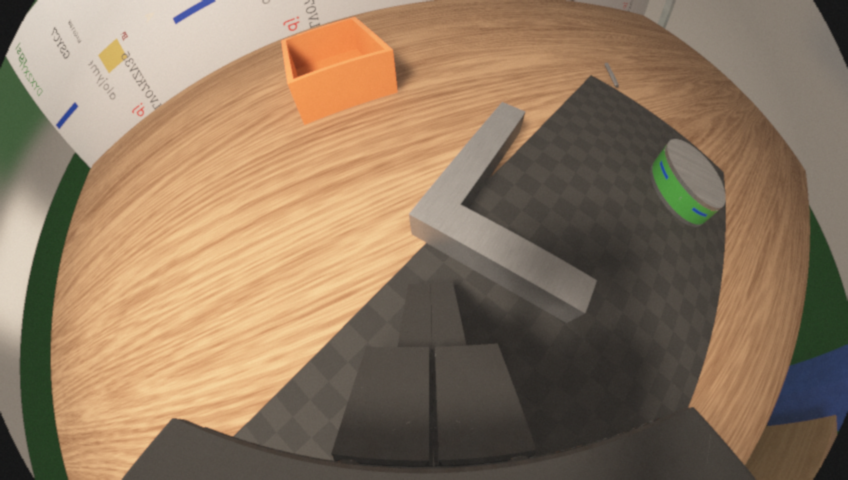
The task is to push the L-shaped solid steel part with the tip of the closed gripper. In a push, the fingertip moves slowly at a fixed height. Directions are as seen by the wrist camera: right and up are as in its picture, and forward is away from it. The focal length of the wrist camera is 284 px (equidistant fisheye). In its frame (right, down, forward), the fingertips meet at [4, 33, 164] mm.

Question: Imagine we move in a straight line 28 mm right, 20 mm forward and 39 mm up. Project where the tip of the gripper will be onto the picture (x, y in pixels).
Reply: [473, 230]

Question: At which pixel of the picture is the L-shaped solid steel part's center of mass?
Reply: [491, 199]

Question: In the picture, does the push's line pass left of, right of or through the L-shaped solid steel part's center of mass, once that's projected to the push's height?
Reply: Through it

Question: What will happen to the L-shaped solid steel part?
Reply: It slides along with almost no turn.

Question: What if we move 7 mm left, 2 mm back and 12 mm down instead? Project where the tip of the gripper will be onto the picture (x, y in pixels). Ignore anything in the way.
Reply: [418, 317]

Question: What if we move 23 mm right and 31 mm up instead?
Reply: [469, 243]
